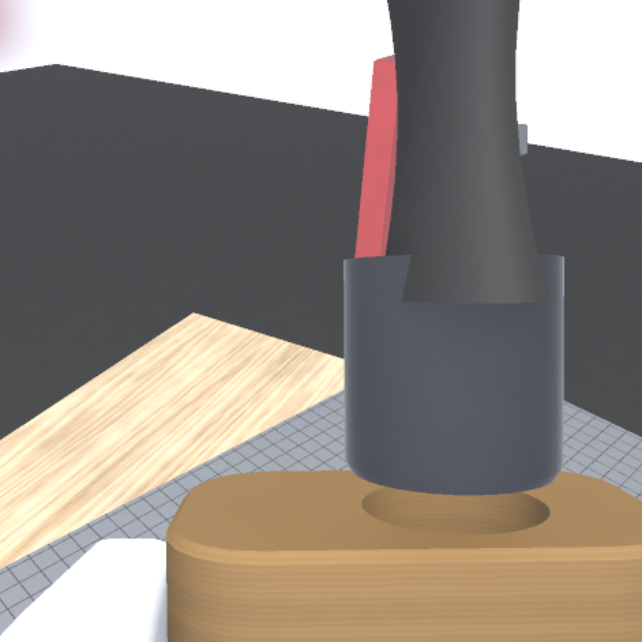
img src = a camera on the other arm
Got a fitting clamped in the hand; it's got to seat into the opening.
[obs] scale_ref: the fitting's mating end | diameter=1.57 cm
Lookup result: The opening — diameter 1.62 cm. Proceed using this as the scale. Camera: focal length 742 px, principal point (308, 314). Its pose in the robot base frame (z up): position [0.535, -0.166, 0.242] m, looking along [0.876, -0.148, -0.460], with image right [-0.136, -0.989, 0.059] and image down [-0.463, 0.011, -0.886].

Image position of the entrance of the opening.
(453, 504)

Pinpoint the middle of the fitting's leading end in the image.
(450, 467)

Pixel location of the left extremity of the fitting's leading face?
(351, 464)

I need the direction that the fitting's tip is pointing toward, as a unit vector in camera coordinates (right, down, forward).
[0.01, 1.00, 0.03]

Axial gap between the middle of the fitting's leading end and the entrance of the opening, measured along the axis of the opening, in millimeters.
5.7 mm

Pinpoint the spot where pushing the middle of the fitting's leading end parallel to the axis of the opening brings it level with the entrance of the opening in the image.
(451, 544)

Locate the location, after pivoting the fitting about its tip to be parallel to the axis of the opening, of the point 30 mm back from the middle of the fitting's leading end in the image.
(450, 57)

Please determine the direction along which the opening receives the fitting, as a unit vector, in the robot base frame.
[-0.44, 0.00, -0.90]

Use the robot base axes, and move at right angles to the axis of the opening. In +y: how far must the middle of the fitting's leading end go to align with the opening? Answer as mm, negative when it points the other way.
-3.7

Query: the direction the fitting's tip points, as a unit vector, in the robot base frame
[-0.44, 0.00, -0.90]

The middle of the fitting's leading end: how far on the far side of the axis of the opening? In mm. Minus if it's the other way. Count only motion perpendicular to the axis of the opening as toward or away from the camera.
-10.4

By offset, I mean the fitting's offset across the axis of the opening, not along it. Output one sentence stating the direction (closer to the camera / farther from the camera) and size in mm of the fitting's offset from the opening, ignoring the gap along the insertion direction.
The fitting is 10.4 mm closer to the camera.

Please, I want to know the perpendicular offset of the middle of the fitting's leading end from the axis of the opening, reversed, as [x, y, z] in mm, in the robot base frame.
[8.8, -3.7, -4.3]

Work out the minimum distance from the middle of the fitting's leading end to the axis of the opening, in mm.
10.4 mm
